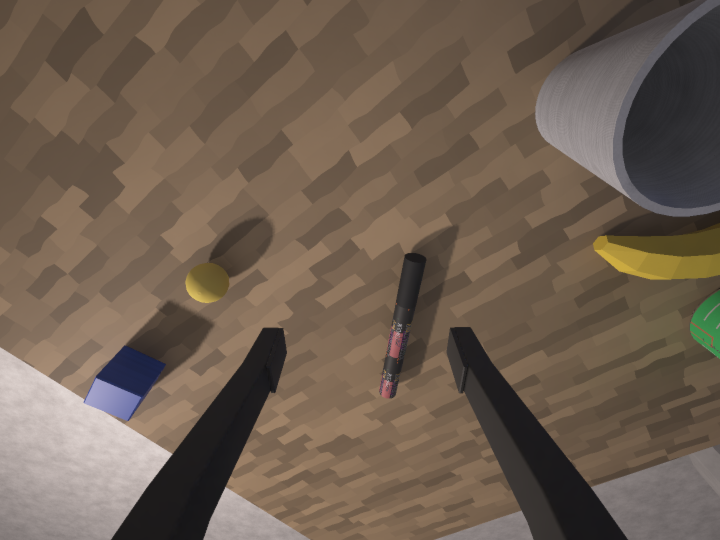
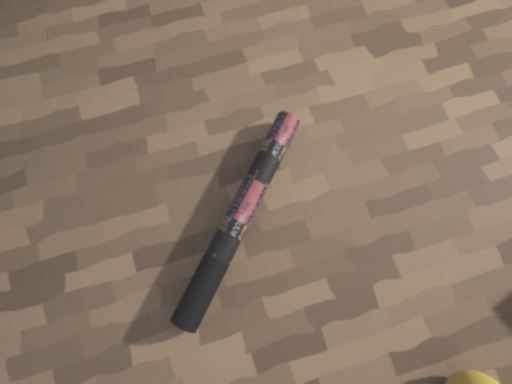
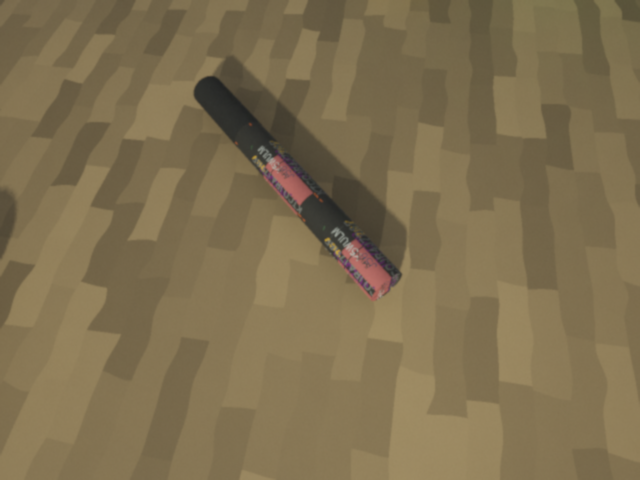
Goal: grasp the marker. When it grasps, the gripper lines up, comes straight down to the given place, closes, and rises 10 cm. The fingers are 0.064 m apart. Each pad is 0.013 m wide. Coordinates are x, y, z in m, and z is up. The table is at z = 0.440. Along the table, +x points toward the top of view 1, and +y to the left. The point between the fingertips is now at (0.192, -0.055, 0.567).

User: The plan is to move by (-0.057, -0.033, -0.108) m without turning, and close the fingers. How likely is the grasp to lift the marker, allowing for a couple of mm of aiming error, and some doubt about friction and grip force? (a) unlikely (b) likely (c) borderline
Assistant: a

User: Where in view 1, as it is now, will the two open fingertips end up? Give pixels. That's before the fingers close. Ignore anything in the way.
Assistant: (366, 305) and (451, 305)

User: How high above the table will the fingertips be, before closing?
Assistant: 0.019 m
